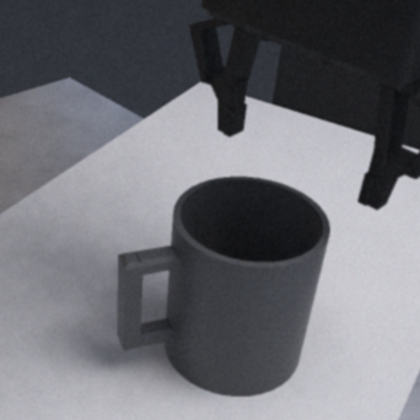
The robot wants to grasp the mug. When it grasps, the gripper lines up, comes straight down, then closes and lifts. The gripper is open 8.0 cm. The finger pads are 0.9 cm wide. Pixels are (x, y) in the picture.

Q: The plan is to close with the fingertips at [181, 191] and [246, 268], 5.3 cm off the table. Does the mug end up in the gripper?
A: Yes.
